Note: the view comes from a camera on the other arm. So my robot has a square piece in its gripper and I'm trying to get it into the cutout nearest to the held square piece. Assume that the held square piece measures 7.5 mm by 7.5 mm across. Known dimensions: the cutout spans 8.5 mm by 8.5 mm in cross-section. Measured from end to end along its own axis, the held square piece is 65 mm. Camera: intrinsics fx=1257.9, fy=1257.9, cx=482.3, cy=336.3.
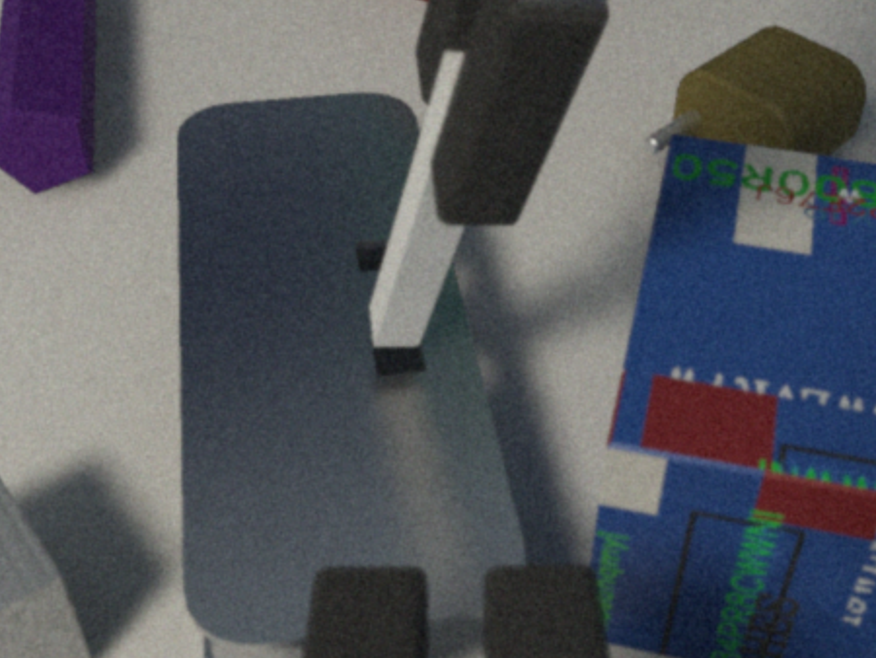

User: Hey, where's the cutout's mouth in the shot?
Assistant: x=399, y=356
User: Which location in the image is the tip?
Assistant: x=394, y=326
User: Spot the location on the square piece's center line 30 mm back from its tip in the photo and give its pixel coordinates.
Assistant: x=426, y=230
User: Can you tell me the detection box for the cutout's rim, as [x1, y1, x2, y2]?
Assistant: [371, 336, 427, 376]
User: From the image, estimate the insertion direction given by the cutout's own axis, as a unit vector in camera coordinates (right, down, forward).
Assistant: [-0.02, 0.72, 0.69]
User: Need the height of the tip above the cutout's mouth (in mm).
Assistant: 6.5 mm
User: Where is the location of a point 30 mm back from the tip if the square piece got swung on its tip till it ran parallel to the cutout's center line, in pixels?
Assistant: x=388, y=181
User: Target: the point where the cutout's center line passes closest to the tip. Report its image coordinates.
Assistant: x=398, y=328
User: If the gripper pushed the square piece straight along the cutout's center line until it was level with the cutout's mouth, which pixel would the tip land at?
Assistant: x=395, y=354
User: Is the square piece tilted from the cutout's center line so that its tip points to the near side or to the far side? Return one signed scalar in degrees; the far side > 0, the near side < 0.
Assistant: 19
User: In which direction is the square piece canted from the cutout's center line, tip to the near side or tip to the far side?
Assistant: Far side
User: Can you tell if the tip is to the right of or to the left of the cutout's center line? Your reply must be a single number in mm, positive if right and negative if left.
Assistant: -0.6
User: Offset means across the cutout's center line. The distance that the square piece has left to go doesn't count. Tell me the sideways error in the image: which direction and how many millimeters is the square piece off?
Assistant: Left, 0.6 mm
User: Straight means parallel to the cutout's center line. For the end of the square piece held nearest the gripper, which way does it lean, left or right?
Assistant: right
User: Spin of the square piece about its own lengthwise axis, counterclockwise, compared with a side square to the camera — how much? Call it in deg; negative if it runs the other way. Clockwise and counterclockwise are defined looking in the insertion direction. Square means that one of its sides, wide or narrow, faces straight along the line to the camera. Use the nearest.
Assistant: 22
